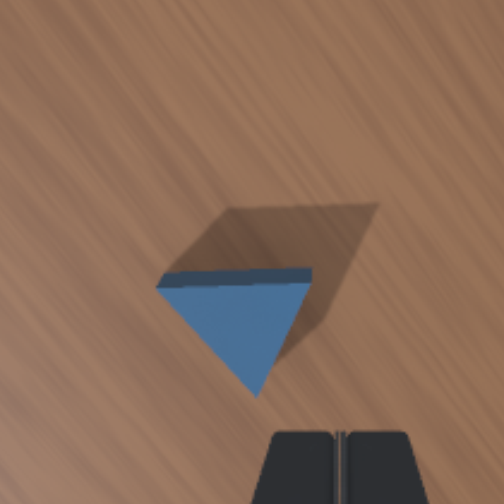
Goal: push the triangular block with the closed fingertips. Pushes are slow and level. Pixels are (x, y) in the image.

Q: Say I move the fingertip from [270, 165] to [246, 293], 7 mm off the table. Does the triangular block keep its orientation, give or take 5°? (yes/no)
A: yes
